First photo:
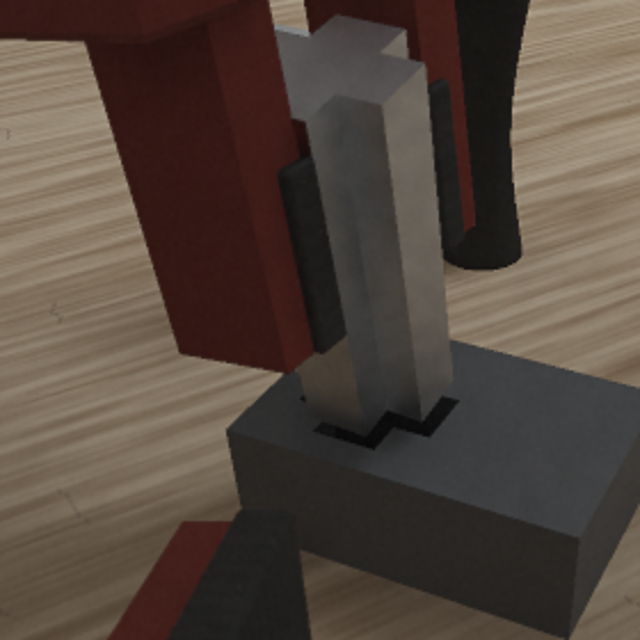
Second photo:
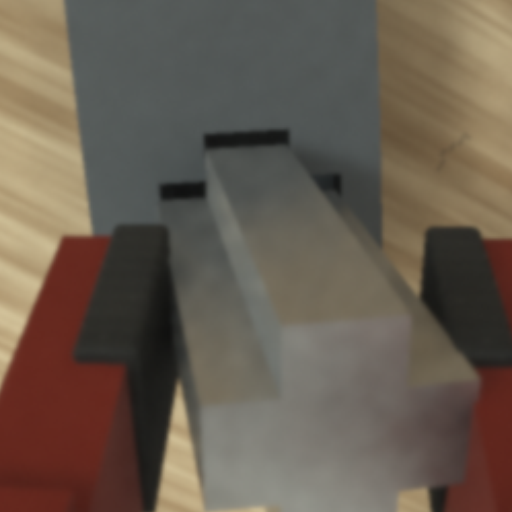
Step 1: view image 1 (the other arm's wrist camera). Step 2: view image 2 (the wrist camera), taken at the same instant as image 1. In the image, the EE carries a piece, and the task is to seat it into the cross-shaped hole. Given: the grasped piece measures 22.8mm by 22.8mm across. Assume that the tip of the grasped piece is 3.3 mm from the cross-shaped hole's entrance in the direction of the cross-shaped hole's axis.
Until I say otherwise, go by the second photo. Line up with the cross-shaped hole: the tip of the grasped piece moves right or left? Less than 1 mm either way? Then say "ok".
ok

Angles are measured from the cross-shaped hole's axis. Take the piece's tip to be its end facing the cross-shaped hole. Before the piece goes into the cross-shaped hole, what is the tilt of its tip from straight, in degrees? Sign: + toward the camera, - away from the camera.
-2°

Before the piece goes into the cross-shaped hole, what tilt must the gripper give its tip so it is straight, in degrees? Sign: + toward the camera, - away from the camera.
+2°

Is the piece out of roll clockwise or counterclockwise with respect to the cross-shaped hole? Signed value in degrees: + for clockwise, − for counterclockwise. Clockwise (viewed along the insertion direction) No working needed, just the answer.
3

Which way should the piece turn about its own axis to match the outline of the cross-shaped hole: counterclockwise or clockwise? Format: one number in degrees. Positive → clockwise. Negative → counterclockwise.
-3

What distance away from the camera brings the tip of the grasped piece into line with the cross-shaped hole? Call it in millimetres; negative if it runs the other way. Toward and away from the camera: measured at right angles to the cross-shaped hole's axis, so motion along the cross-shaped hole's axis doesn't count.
-0.8

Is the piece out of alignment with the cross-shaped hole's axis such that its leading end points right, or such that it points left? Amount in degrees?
Left, 9°

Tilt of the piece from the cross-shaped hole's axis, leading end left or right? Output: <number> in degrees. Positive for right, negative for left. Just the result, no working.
-9

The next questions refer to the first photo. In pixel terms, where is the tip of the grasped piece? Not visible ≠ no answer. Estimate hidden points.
(375, 379)

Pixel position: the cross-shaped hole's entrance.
(379, 400)

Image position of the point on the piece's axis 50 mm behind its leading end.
(323, 73)

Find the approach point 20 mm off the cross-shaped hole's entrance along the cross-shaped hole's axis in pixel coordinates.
(371, 288)

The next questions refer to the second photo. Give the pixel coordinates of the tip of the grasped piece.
(247, 233)

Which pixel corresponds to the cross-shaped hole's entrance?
(252, 218)

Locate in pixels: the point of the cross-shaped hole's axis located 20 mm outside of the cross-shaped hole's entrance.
(250, 280)

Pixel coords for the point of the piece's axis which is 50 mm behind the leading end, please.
(339, 440)

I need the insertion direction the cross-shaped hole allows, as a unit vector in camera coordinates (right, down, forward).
[0.03, -0.40, 0.92]

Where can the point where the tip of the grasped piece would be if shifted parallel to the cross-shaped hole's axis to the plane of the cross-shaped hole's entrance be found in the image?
(248, 224)

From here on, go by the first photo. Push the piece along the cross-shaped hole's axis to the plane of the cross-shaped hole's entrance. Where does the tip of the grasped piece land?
(376, 397)
